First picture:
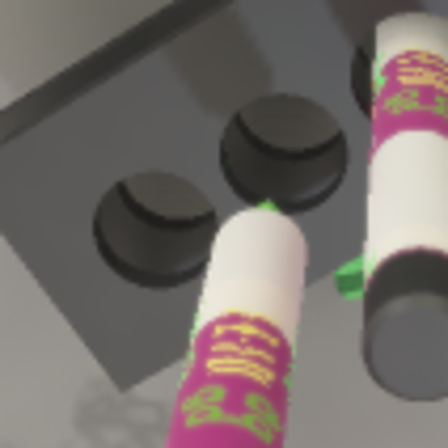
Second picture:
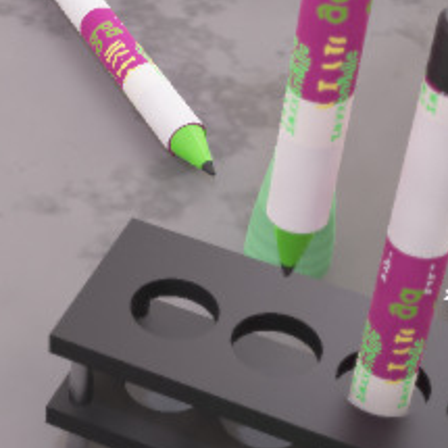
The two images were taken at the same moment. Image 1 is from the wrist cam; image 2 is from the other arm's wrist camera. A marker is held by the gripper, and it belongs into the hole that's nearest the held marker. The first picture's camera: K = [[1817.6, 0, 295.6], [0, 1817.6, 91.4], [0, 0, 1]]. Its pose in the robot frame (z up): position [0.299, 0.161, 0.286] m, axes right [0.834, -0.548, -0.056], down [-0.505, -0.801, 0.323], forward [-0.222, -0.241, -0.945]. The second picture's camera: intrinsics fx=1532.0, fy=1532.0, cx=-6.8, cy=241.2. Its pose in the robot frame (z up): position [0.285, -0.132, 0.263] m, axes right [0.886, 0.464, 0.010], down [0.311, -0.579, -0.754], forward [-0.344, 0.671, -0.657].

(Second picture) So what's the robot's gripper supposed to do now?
It's lined up and straight, so guide it straight in.
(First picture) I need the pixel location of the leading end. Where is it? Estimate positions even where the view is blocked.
(269, 203)
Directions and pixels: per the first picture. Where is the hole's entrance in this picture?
(283, 155)
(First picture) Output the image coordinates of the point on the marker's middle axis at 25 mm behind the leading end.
(254, 282)
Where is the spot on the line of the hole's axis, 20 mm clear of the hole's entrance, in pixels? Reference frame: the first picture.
(274, 208)
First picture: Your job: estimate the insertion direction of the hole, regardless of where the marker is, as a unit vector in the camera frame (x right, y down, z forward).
[0.06, -0.32, 0.94]
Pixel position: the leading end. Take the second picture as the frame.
(286, 275)
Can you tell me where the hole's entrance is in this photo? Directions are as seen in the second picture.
(276, 344)
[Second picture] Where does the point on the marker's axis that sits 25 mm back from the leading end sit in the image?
(304, 175)
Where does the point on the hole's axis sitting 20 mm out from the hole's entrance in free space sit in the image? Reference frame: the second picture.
(290, 271)
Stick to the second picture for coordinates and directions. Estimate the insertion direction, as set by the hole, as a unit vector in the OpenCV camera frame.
[-0.01, 0.75, 0.66]
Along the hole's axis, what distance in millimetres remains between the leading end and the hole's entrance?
18.3 mm
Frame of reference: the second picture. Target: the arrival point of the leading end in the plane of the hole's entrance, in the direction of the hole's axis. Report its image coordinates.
(274, 341)
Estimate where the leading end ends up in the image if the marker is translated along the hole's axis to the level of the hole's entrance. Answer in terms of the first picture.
(278, 155)
